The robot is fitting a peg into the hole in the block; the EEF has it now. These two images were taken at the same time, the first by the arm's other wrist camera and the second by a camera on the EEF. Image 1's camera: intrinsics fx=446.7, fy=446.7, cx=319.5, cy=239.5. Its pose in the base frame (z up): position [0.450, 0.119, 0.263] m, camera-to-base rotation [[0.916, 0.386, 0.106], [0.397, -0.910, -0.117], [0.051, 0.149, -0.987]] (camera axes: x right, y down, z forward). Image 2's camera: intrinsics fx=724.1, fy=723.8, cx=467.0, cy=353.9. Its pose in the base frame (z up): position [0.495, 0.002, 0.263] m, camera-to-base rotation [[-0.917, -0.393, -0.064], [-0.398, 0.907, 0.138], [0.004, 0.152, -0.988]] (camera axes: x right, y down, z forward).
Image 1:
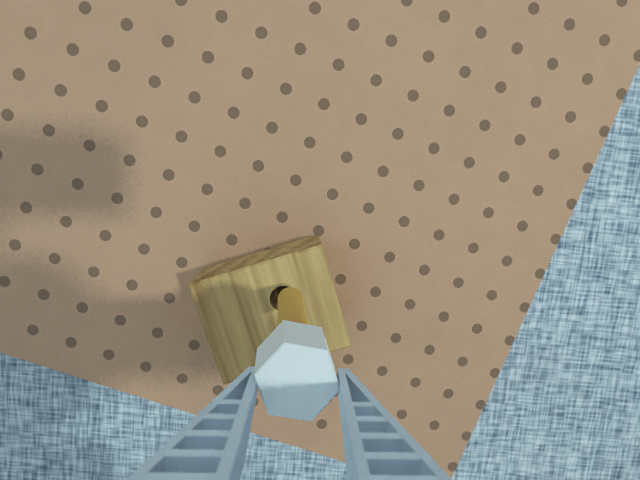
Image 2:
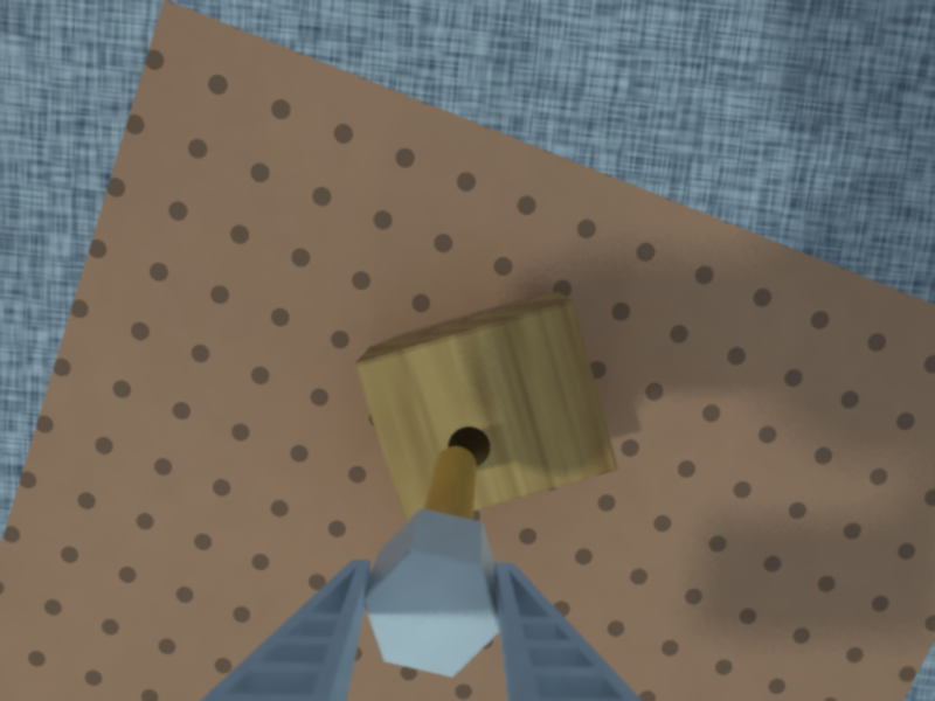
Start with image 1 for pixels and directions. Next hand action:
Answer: Tilt the peg's back end 2 deg to the left, pivoting on its leading end. Move the peg 4 mm to the left and 3 mm away from the viewer. Then push it straight in.
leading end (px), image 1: x=290, y=299
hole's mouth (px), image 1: x=282, y=298
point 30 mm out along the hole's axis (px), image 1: x=280, y=317
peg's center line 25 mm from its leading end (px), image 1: x=291, y=316
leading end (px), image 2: x=455, y=466
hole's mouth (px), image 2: x=469, y=447
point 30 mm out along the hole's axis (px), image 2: x=469, y=478
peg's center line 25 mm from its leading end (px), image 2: x=450, y=495
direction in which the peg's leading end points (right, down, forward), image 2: [0.03, -0.15, 0.99]
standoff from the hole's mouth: 11 mm
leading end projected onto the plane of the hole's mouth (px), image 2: x=456, y=455
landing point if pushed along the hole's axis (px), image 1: x=290, y=293

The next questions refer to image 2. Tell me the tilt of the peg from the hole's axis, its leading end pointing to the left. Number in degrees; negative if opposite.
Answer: -2

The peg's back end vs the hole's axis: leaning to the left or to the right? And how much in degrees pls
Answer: left, 2 deg
